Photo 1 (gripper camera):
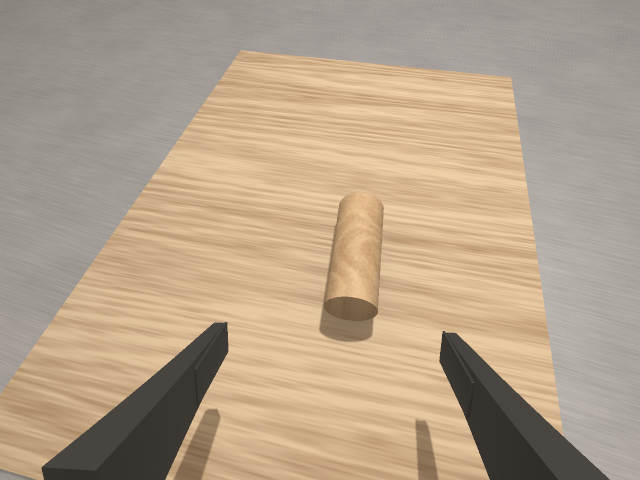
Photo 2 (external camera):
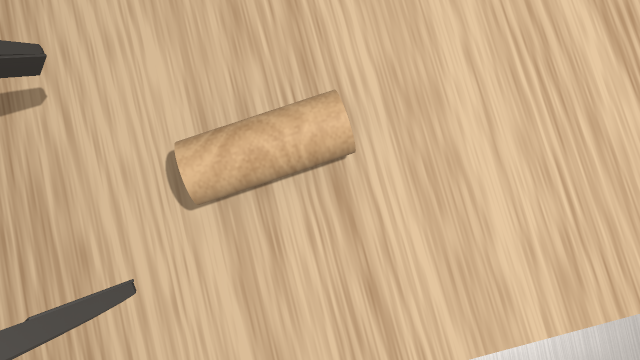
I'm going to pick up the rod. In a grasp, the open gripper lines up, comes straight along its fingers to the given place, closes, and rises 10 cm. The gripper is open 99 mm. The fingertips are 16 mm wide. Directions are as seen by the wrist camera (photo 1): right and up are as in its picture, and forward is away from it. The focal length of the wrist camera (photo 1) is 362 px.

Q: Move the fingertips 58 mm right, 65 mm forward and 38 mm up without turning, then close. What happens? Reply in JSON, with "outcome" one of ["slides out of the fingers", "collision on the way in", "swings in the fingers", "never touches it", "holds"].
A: {"outcome": "collision on the way in"}

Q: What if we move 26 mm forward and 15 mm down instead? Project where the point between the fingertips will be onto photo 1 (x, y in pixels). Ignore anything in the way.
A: (331, 355)
